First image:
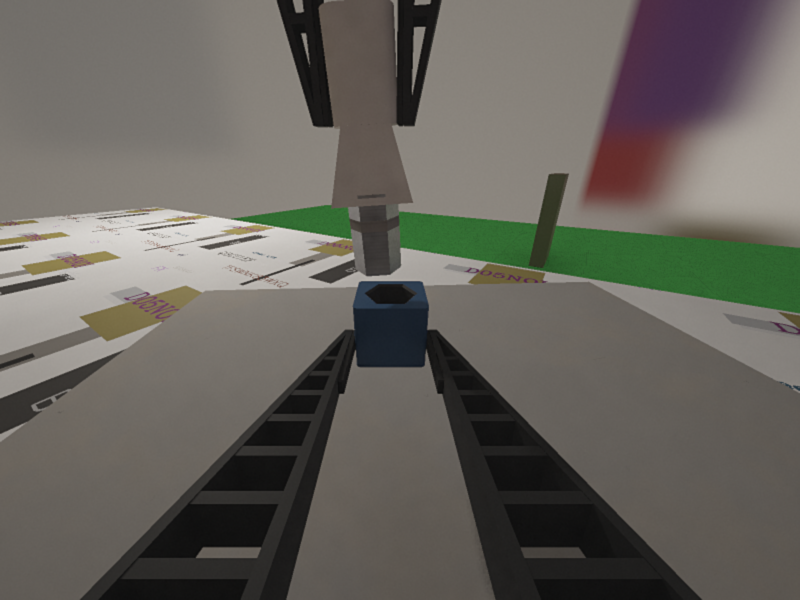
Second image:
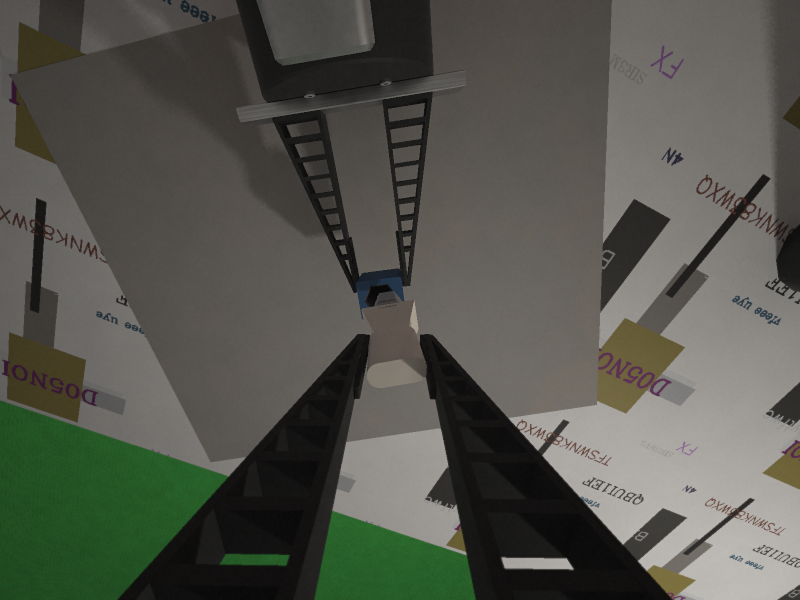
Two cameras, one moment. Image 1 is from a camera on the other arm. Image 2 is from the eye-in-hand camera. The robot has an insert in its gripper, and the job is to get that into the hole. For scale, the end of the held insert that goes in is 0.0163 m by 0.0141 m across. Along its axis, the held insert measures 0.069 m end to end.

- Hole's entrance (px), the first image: [390, 293]
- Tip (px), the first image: [378, 268]
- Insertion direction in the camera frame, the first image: [0.00, 0.90, 0.45]
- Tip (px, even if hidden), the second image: [388, 304]
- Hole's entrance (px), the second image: [381, 299]
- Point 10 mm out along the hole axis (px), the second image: [380, 304]
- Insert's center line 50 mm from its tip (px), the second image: [393, 345]
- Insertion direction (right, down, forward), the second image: [0.01, -0.29, 0.96]
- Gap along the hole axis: 9.4 mm
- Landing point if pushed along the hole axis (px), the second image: [388, 298]
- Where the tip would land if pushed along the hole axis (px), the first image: [379, 292]
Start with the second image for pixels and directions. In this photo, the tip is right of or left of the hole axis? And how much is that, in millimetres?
Right, 4.4 mm
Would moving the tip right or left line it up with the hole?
Left
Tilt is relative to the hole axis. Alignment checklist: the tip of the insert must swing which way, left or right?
right
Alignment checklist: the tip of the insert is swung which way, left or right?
left
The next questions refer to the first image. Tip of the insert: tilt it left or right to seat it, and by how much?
Left by 3°
